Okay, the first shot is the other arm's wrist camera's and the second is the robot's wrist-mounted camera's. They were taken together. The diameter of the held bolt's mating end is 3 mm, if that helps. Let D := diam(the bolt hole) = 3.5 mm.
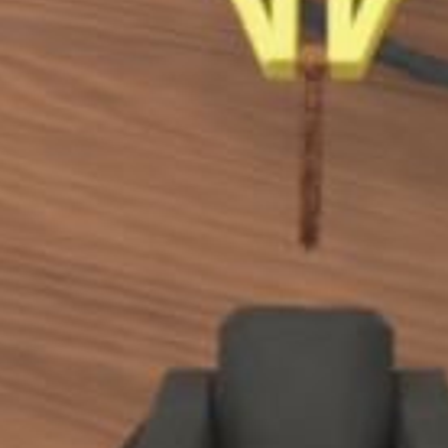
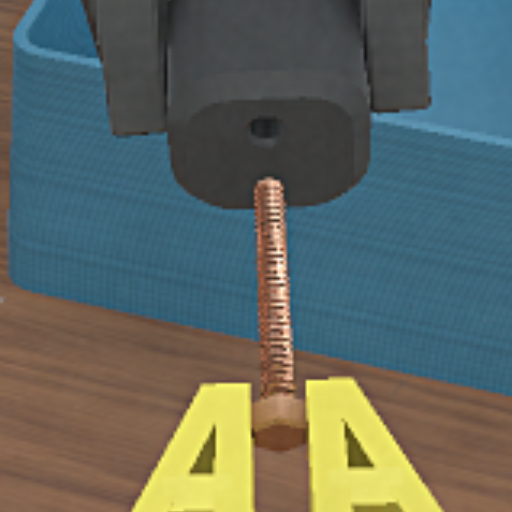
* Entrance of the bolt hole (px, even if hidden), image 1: (308, 310)
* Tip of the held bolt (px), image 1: (309, 250)
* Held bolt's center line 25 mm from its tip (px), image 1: (312, 60)
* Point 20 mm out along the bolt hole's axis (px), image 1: (311, 150)
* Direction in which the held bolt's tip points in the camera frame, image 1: [-0.02, 0.93, -0.37]
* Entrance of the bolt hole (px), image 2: (266, 131)
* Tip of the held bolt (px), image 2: (268, 187)
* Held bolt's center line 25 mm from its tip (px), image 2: (279, 422)
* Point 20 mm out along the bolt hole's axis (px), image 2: (273, 297)
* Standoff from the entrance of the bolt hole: 0.73 cm
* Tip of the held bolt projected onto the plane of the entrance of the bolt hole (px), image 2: (266, 131)
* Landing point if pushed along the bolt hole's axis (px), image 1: (308, 310)
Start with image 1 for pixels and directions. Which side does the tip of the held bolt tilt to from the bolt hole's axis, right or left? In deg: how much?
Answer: 0°
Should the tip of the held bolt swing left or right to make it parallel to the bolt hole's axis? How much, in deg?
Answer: 0°
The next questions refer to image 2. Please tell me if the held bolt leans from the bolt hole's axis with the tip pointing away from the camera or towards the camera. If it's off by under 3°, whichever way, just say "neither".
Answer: neither
